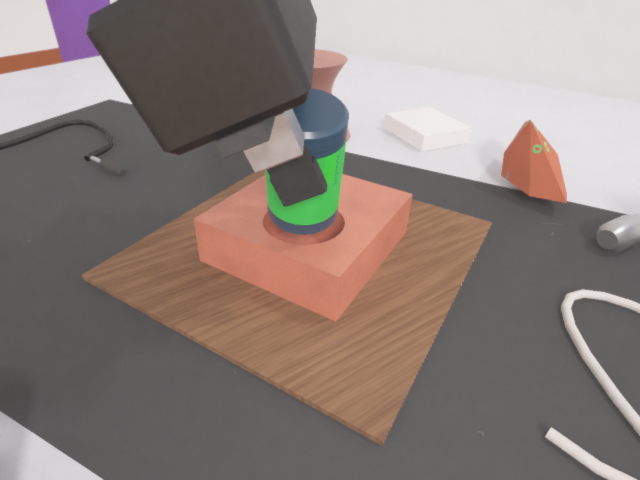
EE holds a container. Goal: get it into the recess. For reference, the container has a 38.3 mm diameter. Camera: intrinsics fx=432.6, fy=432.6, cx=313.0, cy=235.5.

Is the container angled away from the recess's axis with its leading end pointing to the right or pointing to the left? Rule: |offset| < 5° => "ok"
ok

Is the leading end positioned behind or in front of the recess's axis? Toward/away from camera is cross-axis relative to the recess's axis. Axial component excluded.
in front

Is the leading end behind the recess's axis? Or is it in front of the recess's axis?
in front

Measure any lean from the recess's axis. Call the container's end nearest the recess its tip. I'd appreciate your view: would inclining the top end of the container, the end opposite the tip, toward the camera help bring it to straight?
No

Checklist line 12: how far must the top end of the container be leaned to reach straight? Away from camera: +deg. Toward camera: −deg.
15°
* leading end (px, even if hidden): [302, 210]
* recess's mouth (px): [303, 220]
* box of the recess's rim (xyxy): [262, 200, 344, 244]
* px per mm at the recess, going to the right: 1.7
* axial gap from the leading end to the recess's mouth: 10 mm
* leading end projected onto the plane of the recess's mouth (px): [302, 225]
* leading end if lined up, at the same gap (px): [304, 206]
